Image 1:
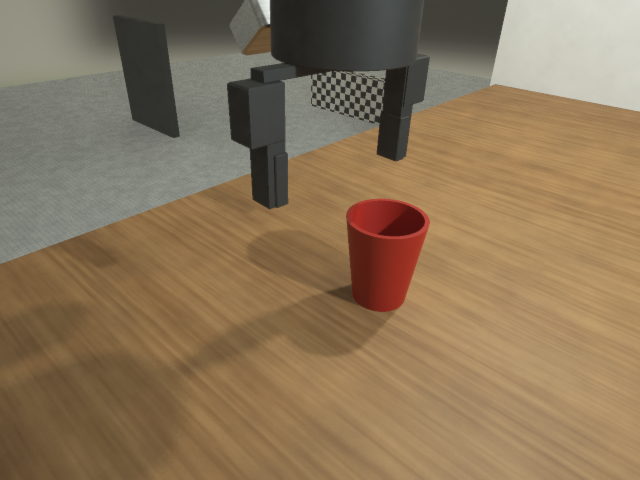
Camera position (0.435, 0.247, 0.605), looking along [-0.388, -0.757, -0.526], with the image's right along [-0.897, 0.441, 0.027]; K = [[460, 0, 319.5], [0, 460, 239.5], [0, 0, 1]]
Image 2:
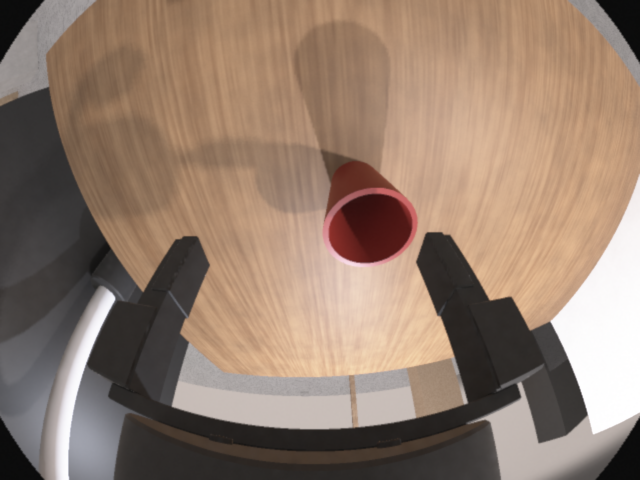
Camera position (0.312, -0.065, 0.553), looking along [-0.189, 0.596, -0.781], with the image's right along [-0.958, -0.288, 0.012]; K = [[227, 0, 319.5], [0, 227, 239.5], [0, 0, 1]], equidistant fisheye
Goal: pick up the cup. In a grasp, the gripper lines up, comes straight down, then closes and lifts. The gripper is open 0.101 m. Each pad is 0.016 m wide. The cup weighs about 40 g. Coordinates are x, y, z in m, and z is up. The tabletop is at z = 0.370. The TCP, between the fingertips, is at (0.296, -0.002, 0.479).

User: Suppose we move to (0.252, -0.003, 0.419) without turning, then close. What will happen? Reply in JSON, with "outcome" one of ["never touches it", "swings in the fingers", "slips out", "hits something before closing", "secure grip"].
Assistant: {"outcome": "secure grip"}

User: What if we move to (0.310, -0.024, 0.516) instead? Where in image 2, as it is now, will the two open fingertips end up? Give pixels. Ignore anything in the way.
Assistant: (127, 269) and (463, 267)

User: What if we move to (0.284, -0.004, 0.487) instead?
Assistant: (224, 266) and (447, 262)
